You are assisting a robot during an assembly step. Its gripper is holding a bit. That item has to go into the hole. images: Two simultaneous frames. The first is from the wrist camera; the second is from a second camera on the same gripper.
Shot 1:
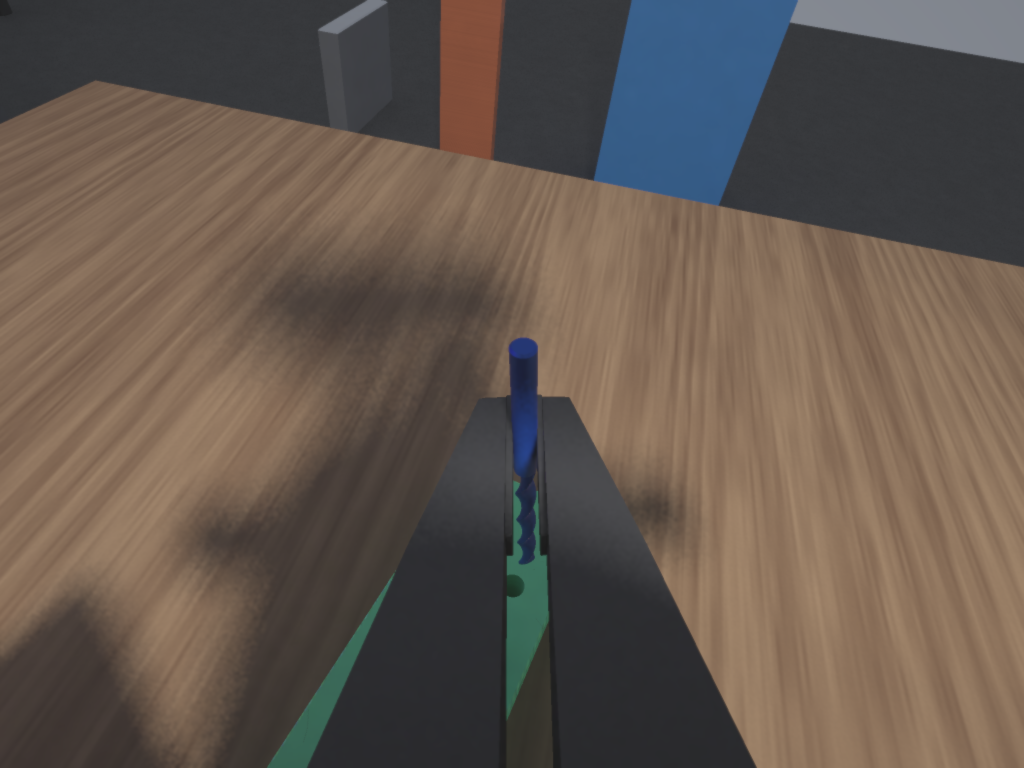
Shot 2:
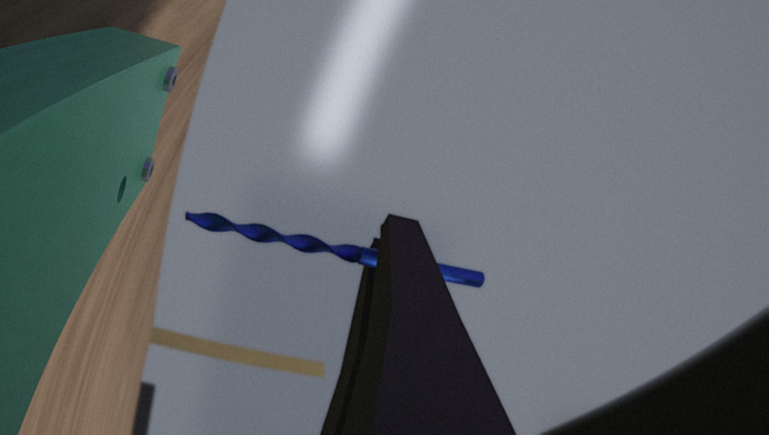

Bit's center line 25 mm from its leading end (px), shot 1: [525, 483]
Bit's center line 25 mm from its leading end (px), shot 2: [336, 250]
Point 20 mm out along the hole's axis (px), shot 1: [524, 531]
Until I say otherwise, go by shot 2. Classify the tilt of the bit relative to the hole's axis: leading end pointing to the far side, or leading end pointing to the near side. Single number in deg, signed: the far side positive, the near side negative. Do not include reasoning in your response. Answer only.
7.2
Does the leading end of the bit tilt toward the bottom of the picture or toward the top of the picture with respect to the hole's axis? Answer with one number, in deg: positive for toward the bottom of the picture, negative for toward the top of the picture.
2.2
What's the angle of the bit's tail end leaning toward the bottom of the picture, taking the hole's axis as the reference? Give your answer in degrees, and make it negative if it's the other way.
-2.2
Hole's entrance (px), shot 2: [121, 189]
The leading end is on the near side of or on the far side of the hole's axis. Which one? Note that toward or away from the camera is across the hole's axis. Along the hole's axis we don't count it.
Far side
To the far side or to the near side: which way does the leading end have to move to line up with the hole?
Near side
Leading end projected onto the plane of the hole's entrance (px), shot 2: [120, 196]
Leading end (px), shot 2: [186, 215]
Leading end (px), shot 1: [526, 559]
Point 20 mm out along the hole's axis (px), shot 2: [239, 223]
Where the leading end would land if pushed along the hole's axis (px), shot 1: [519, 588]
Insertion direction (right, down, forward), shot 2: [-0.89, -0.26, -0.37]
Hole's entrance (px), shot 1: [512, 585]
